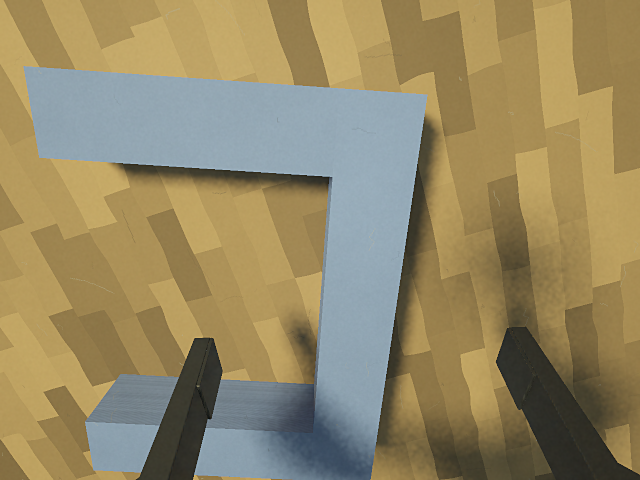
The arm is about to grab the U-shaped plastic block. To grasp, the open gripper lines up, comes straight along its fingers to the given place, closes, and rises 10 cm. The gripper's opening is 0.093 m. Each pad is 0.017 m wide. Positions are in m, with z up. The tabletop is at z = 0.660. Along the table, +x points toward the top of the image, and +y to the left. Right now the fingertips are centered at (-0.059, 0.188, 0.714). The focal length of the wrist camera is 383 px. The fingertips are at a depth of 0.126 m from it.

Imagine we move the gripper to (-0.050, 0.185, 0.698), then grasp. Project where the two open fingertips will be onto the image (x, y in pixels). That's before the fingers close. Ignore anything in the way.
(235, 307) and (492, 298)

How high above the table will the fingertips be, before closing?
0.038 m

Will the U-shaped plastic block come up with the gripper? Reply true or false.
false
